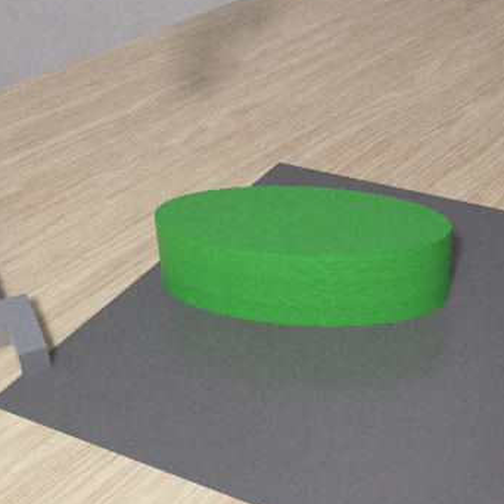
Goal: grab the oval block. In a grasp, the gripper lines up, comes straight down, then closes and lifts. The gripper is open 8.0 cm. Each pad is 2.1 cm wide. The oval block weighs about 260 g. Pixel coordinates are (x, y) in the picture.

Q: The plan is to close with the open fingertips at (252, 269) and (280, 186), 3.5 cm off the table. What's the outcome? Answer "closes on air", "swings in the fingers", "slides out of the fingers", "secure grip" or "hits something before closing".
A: secure grip
